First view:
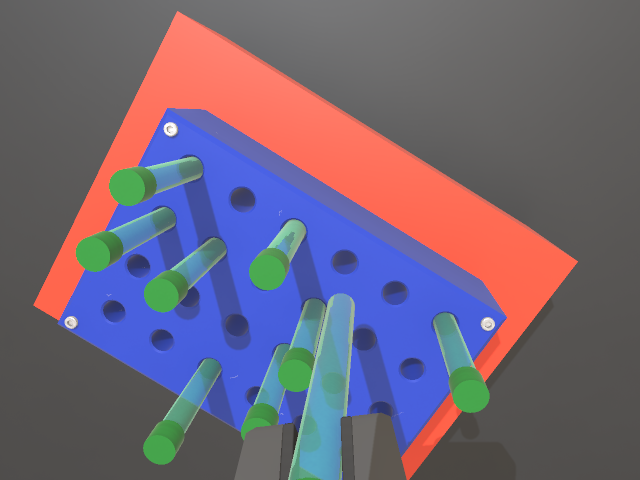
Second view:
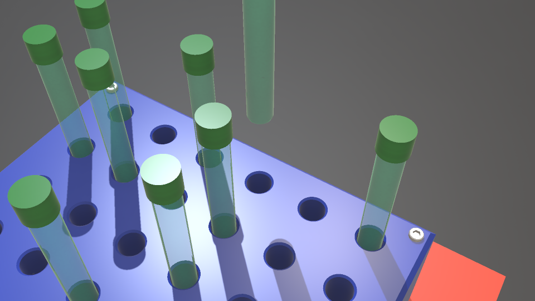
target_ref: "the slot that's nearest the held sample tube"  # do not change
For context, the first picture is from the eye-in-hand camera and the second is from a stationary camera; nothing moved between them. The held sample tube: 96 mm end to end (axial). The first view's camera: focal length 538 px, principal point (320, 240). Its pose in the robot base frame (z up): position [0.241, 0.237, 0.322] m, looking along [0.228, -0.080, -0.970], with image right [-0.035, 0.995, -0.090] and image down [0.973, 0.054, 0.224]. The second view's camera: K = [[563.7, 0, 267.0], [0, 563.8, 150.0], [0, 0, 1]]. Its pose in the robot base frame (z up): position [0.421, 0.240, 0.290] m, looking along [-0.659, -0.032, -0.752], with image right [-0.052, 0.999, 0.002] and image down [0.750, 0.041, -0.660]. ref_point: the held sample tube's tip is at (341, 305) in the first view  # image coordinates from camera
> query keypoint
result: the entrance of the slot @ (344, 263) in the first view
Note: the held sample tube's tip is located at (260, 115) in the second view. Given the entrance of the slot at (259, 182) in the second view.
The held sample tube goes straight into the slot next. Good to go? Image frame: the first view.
Not yet. Shift the held sample tube 0.0011 m left and 0.0029 m closer to the camera. Then slide it straight in.
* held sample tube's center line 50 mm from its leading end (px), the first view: (329, 384)
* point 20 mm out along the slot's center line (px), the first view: (342, 279)
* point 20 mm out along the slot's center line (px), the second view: (258, 145)
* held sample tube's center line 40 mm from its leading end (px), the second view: (258, 5)
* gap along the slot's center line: 0.0374 m
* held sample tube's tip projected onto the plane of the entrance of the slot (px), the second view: (260, 188)
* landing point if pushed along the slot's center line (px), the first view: (346, 271)
